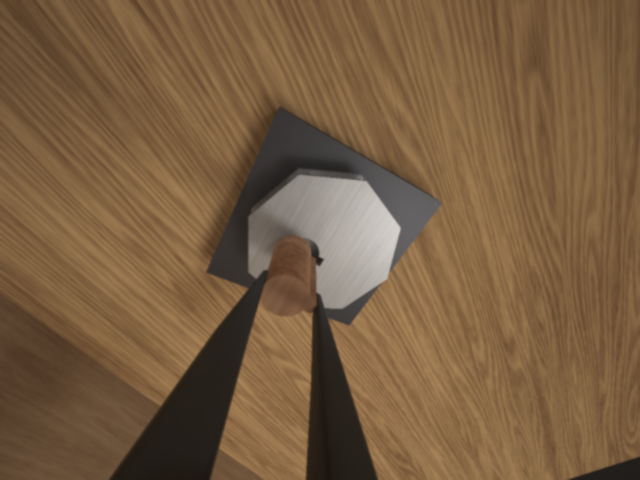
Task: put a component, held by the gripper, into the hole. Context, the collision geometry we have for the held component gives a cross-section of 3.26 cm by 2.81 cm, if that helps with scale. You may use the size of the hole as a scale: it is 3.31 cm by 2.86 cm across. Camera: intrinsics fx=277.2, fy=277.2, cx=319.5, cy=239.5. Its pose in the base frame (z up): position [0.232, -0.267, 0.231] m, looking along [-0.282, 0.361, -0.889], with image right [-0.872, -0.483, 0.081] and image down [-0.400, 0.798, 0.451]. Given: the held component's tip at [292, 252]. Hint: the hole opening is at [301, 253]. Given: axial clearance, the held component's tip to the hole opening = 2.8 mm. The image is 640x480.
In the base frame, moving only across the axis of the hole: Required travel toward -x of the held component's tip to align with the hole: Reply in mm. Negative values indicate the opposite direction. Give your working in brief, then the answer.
Move to the right ≈ 6.7 mm, along [-0.89, -0.46, 0.00]
Move away from the viewer ≈ 3.3 mm, along [-0.46, 0.89, 0.00]
x: 6.7 × -0.89 + 3.3 × -0.46 = -7.5 mm
Answer: 7.5
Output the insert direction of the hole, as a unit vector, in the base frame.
[0.00, 0.00, -1.00]
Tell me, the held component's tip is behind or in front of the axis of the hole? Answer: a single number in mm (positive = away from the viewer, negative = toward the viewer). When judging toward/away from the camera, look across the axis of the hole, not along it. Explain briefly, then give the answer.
Tip at [292, 252], hole at [301, 253]
Gap along the axis ≈ 2.8 mm
Pushed straight in, it lands at [292, 250]
Its miss has a component of 3.7 px toward the viewer
Scale that way ≈ 1.12 px/mm
Offset = 3.7 / 1.12 = 3.3 mm
Answer: -3.3
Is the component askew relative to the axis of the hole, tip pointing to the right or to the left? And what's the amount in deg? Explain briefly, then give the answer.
Tip at [292, 252]
50 mm back along its center line: [286, 287]
If it were straight, that would be at [292, 292]
The difference has a component of 5.3 px to the left
At about 1.66 px/mm, that's 5.3 / 1.66 = 3.2 mm
Its rear end leans asin(3.2 / 50) = 4° that way, so its tip points to the right
Answer: 4 degrees right
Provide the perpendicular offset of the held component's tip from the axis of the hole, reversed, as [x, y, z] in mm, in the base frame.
[-7.5, -0.2, 0.0]
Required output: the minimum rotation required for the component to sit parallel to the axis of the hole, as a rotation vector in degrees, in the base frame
[-2, -5, 0]
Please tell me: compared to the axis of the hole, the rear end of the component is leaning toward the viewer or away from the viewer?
toward
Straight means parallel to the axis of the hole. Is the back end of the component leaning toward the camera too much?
Yes
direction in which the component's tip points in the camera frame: [-0.02, -0.39, 0.92]
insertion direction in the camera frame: [-0.08, -0.45, 0.89]
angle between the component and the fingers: 2 degrees
